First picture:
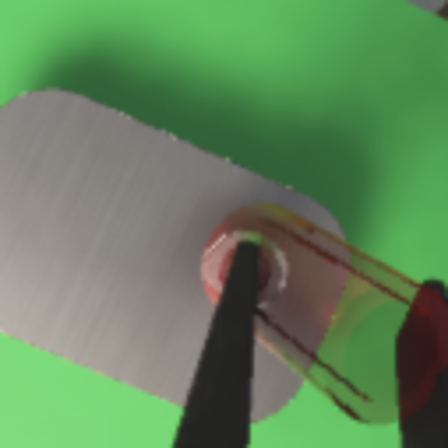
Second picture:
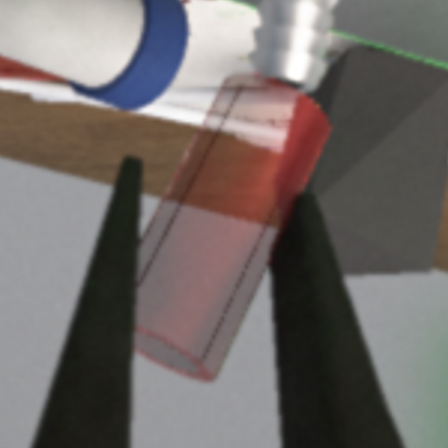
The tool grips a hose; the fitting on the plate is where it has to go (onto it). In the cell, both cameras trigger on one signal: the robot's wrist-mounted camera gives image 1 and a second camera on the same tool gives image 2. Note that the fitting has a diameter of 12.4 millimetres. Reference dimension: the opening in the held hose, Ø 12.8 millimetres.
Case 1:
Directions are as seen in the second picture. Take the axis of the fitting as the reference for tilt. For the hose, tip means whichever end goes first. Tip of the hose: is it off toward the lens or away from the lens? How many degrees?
Away from the lens, 14°
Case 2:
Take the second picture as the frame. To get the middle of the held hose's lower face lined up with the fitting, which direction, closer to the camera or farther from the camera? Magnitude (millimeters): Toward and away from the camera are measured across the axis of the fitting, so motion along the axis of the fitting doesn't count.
2 mm closer
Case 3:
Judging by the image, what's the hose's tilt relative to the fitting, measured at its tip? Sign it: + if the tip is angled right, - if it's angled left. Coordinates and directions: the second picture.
15°
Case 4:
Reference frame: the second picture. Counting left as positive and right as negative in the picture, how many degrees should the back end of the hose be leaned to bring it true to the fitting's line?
-15°
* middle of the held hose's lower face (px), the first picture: [256, 259]
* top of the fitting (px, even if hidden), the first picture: [250, 273]
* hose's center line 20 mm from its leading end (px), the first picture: [315, 300]
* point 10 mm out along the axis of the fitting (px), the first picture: [259, 278]
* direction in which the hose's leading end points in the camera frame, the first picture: [-0.45, -0.13, 0.88]
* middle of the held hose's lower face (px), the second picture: [276, 106]
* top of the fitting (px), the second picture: [284, 83]
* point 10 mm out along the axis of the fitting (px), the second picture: [274, 147]
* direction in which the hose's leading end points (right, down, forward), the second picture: [0.43, -0.77, 0.47]
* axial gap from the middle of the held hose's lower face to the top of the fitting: 3 mm
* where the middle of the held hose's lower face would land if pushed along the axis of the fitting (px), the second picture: [279, 86]
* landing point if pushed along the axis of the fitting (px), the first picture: [254, 258]
